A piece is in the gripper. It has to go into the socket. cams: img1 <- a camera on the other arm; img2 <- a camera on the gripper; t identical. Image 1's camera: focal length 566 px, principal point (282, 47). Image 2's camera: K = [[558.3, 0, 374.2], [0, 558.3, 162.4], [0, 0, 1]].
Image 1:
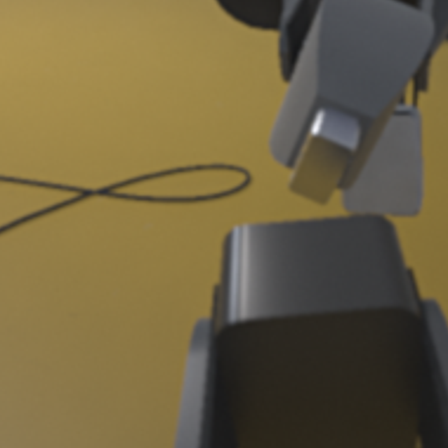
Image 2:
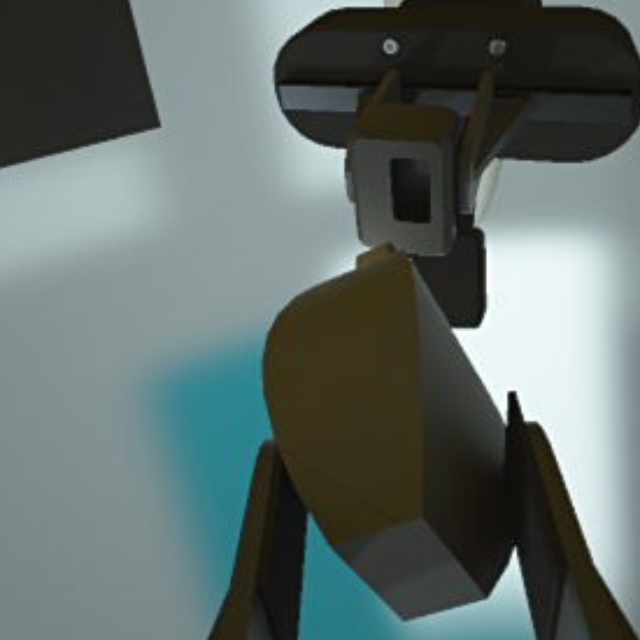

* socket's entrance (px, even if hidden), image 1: (333, 300)
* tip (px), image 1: (319, 170)
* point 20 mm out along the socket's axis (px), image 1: (321, 205)
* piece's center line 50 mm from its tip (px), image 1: (358, 42)
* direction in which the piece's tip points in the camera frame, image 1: [-0.26, 0.48, -0.84]
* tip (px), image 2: (390, 275)
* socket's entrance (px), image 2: (410, 191)
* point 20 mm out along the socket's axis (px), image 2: (389, 243)
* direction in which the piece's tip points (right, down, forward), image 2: [-0.02, -0.47, 0.88]
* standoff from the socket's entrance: 22.3 mm
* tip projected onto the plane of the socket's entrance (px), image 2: (412, 214)
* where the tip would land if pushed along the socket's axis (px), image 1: (332, 271)
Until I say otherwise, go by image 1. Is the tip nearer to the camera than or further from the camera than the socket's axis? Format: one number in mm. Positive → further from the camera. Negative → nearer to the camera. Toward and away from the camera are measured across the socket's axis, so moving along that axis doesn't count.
-6.4
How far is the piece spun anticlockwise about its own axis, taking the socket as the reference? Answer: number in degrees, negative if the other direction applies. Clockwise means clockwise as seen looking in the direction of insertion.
23
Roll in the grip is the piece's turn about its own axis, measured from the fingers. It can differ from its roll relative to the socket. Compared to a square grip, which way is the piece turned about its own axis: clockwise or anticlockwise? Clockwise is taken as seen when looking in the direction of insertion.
anticlockwise
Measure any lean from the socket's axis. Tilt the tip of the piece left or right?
Right
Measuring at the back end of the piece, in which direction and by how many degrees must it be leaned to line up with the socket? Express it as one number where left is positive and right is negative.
+17°
